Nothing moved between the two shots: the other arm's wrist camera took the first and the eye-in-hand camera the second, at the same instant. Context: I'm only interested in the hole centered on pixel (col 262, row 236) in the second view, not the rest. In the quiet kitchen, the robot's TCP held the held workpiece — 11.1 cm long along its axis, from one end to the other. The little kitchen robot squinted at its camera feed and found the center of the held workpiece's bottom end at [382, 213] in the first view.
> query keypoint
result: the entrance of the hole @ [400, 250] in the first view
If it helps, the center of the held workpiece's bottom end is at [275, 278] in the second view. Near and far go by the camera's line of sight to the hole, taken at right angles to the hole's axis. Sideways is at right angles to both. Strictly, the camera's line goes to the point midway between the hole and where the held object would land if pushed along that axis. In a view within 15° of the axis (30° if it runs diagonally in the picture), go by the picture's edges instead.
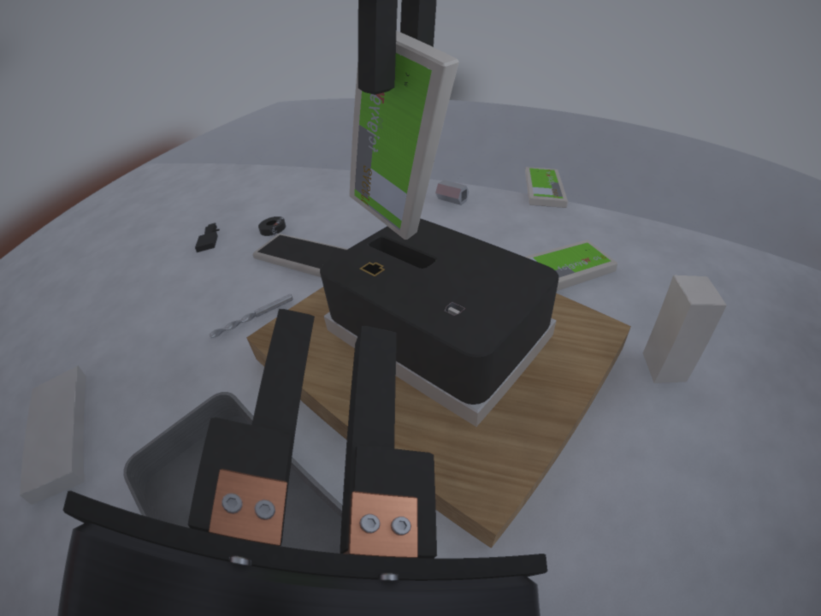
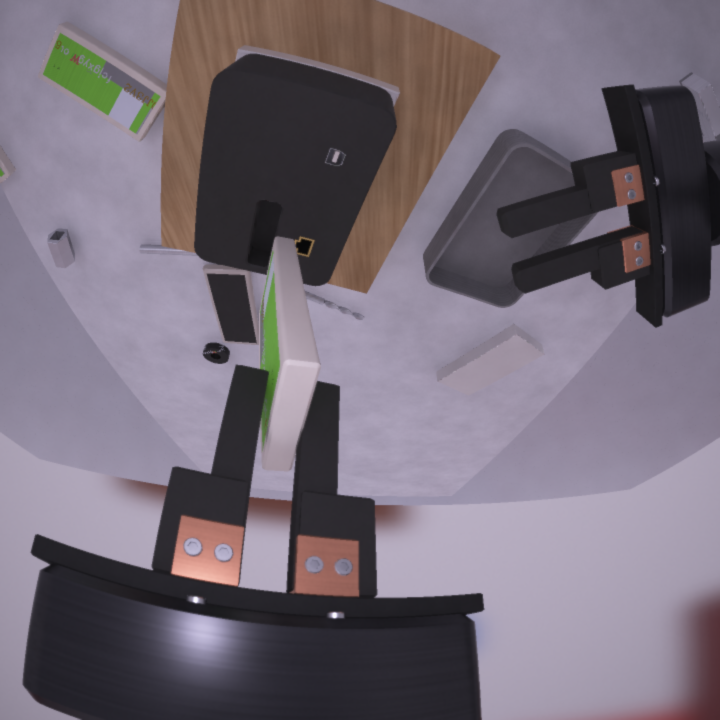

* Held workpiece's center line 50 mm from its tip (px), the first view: [391, 148]
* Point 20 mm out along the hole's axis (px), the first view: [398, 224]
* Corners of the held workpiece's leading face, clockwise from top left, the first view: [350, 196], [360, 190], [415, 232], [405, 239]
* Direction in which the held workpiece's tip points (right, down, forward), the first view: [-0.15, 0.51, 0.85]
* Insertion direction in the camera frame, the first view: [0.06, 0.77, 0.64]
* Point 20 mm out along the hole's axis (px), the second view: [256, 257]
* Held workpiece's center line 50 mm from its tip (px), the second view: [278, 324]
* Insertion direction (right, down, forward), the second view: [0.02, -0.83, 0.56]
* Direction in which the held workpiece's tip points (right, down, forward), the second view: [-0.21, -0.59, 0.78]
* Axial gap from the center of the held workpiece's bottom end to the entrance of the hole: 34.1 mm
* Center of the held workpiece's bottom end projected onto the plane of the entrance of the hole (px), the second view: [285, 240]
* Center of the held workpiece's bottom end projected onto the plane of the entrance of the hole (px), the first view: [387, 260]

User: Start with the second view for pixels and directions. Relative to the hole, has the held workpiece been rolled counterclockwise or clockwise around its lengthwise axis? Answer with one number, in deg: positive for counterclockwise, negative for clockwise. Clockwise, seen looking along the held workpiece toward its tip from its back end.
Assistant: 0.5

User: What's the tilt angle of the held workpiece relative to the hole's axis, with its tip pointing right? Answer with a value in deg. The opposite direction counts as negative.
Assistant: -5.7

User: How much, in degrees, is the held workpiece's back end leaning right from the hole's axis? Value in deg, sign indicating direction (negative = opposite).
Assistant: 5.7

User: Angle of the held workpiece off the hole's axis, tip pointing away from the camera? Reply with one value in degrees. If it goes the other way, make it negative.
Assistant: 22.3

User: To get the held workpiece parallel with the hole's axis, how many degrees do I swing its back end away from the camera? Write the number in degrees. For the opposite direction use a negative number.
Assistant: 22.3

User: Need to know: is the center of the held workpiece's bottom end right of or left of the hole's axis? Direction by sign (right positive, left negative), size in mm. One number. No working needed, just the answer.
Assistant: 13.8

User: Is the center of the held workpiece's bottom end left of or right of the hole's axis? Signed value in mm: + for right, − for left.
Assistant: 13.8
